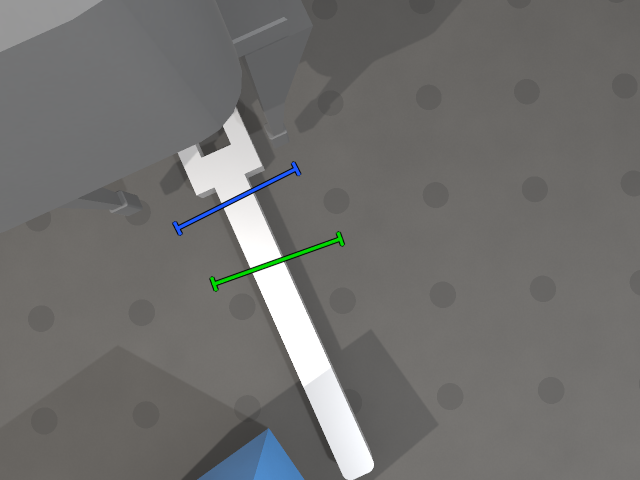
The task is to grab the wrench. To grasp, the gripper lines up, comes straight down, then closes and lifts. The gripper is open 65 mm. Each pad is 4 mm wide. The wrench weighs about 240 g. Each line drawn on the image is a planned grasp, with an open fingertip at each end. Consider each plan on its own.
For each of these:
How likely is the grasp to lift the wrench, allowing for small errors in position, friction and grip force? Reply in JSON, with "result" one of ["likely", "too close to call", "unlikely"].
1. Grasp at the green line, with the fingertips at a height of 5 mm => {"result": "likely"}
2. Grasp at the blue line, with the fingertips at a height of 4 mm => {"result": "likely"}
